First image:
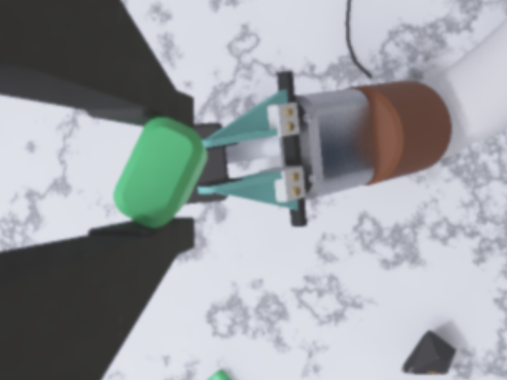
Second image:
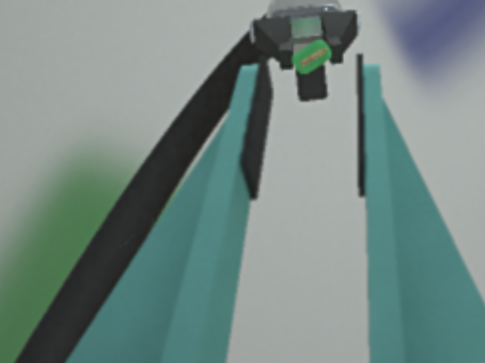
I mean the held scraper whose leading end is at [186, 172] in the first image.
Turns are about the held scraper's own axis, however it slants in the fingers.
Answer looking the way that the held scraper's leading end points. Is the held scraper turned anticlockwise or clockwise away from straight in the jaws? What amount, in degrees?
clockwise, 26 deg
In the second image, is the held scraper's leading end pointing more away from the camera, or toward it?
toward
